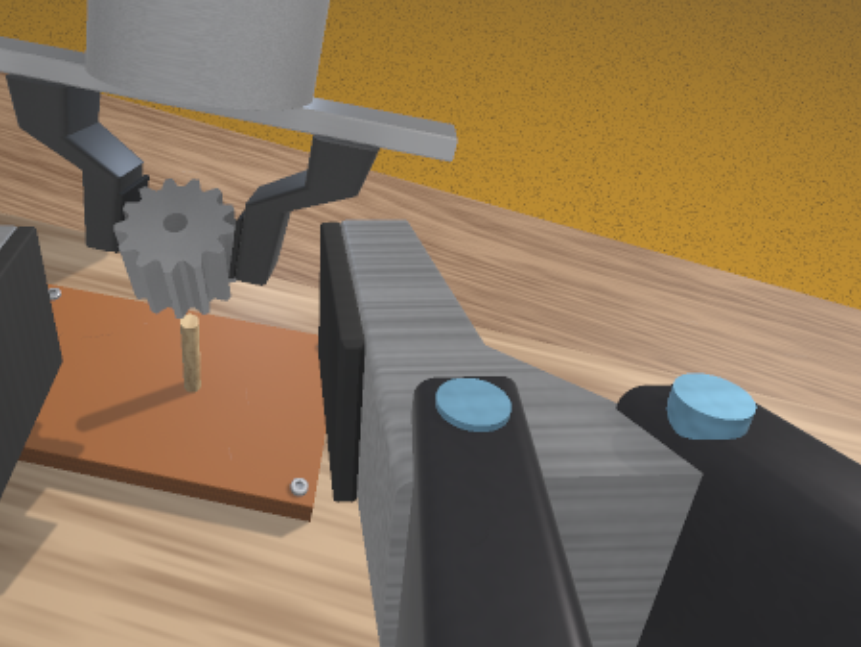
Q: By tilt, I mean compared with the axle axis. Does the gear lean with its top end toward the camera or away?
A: toward

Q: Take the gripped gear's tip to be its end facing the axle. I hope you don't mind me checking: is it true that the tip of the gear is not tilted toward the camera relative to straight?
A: Yes

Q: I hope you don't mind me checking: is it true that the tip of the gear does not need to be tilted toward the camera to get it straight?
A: No

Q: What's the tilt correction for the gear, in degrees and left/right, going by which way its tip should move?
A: 6° left
